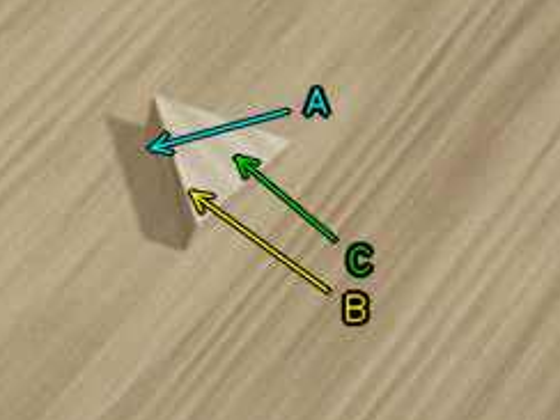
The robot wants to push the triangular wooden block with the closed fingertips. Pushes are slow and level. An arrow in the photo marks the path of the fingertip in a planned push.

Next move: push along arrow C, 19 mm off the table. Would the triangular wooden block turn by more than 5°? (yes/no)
yes
